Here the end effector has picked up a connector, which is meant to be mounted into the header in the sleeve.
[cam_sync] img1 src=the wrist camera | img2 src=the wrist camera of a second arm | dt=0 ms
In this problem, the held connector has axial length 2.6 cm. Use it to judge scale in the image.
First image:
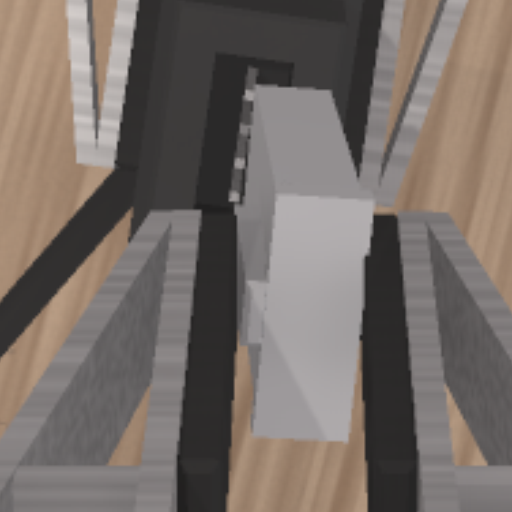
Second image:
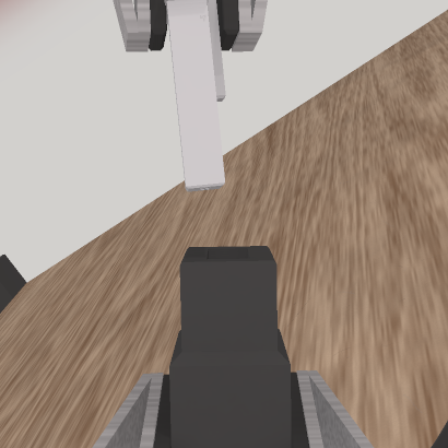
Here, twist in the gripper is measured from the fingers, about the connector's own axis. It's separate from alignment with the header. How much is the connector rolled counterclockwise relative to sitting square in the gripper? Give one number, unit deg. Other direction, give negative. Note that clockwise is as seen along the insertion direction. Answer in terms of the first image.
-5

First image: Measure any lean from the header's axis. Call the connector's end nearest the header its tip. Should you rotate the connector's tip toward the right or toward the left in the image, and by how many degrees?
Toward the right, 4°

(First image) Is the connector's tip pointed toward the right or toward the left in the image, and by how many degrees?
Toward the left, 4°
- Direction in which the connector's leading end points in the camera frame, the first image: [-0.10, -0.24, 0.97]
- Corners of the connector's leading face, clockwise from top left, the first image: (254, 83), (329, 89), (310, 273), (237, 269)
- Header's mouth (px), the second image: (228, 253)
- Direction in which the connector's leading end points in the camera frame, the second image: [0.10, 0.99, 0.05]
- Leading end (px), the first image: (283, 179)
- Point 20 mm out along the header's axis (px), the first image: (233, 223)
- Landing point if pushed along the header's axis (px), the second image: (205, 254)
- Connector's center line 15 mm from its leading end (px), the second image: (193, 75)
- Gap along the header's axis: 9 mm

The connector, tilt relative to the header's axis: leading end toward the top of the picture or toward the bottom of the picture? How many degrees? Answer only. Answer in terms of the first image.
4° up

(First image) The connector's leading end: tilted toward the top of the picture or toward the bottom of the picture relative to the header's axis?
Up
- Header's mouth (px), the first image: (241, 151)

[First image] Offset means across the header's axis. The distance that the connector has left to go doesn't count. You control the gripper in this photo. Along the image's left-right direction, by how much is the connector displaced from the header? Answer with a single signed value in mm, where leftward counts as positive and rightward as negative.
-3 mm
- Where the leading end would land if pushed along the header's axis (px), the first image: (284, 150)
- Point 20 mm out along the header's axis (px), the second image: (225, 103)
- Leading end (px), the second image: (204, 188)
